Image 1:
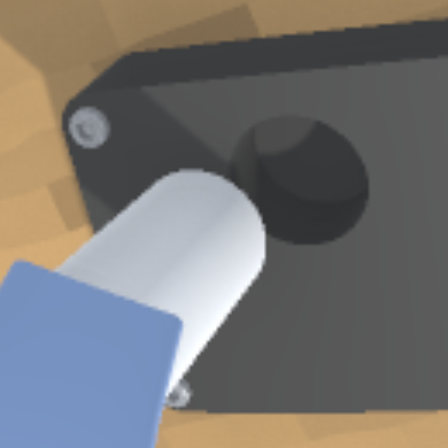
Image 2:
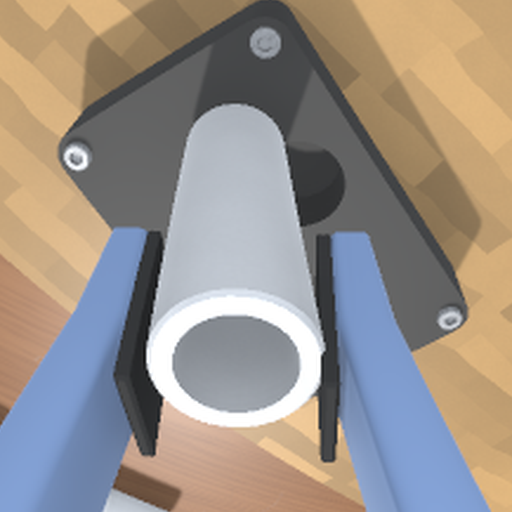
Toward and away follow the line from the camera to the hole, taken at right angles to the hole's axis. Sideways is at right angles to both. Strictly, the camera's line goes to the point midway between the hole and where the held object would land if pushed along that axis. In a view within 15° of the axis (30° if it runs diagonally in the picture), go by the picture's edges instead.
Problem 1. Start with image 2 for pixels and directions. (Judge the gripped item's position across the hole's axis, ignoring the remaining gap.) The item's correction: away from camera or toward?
Away from the camera.
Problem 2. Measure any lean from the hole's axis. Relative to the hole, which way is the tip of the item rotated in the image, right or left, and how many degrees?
Left, 4.2 degrees
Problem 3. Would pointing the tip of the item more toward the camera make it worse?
No
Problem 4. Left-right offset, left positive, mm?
14.1 mm
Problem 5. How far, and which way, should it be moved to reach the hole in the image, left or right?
14.1 mm right
